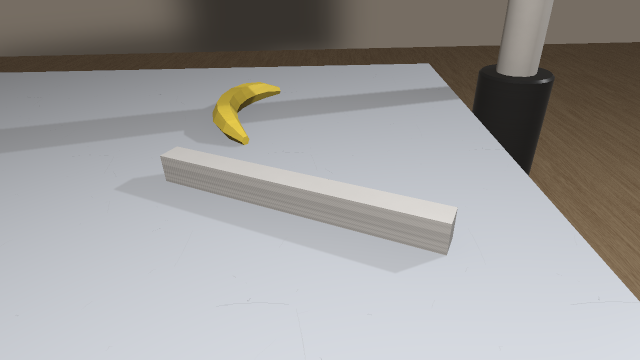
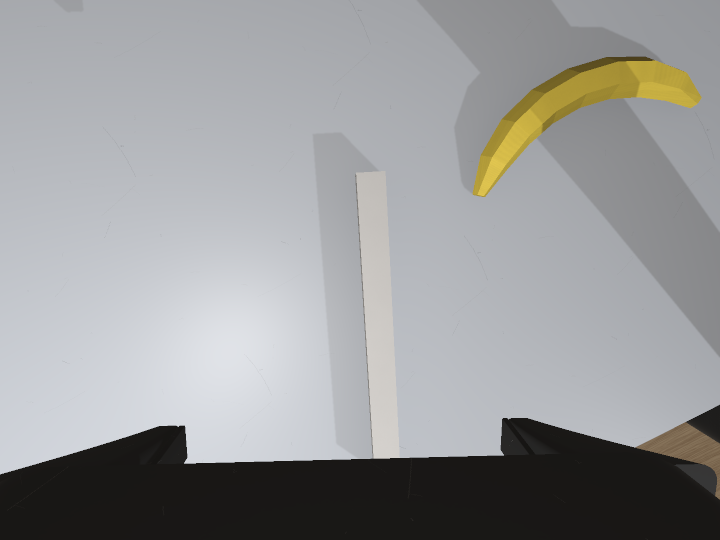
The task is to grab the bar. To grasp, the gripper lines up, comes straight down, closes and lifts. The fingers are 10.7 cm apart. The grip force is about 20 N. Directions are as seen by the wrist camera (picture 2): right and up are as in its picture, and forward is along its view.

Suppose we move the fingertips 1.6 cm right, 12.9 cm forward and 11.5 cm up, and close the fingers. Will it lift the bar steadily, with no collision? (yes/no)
yes

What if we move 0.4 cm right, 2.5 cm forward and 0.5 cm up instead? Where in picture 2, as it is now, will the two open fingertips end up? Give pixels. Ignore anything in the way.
[223, 401] and [488, 396]

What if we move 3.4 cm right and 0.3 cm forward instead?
[288, 437] and [592, 429]

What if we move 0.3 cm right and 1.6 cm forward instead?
[213, 422] and [493, 416]
